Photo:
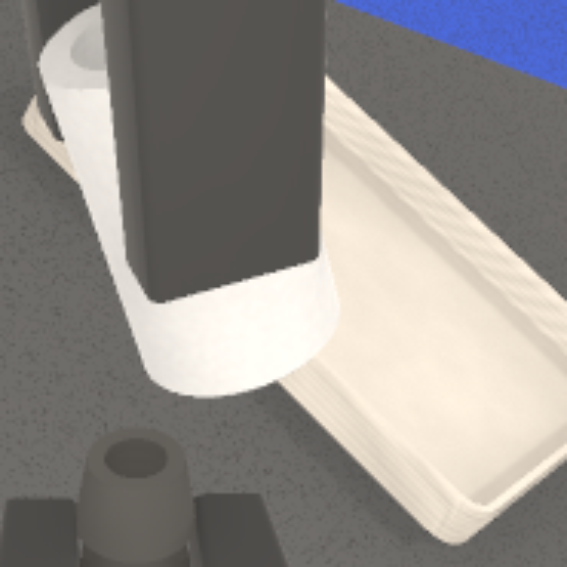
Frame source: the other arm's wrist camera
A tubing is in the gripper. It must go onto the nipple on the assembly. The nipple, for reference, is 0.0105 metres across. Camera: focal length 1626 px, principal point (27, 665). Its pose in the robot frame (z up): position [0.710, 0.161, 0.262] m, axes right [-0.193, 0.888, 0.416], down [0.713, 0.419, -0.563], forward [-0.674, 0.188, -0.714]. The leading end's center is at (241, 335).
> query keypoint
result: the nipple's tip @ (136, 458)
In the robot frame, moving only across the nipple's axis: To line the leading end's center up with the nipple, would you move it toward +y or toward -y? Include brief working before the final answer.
Move to the right ≈ -7.9 mm, along [-0.10, 0.88, 0.46]
Move away from the viewer ≈ -0.1 mm, along [-0.99, -0.09, -0.05]
y: -7.9 × 0.88 + -0.1 × -0.09 = -6.9 mm
So: -y
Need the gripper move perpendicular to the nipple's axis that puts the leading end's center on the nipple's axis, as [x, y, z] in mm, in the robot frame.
[0.9, -7.0, -3.6]
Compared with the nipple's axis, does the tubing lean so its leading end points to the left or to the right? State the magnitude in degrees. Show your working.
Leading end at (241, 335)
10 mm back along its center line: (207, 223)
If it were straight, that would be at (248, 219)
The difference has a component of 41.5 px to the left
At about 13.9 px/mm, that's 41.5 / 13.9 = 3.0 mm
Its back end leans asin(3.0 / 10) = 17° that way, so its leading end points to the right
So: Right, 17 deg
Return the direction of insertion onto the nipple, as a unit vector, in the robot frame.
[0.00, 0.46, -0.89]
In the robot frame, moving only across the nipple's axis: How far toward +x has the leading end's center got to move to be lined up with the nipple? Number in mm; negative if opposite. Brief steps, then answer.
Move to the right ≈ -7.9 mm, along [-0.10, 0.88, 0.46]
Move away from the viewer ≈ -0.1 mm, along [-0.99, -0.09, -0.05]
x: -7.9 × -0.1 + -0.1 × -0.99 = 0.9 mm
So: 0.9
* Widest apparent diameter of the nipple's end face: 99 px
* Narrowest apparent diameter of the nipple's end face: 62 px
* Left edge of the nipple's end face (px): (86, 456)
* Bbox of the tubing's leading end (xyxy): [144, 276, 340, 399]
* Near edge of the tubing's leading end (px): (240, 395)
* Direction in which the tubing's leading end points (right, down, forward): [0.33, 0.68, 0.65]
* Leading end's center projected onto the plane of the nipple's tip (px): (232, 460)
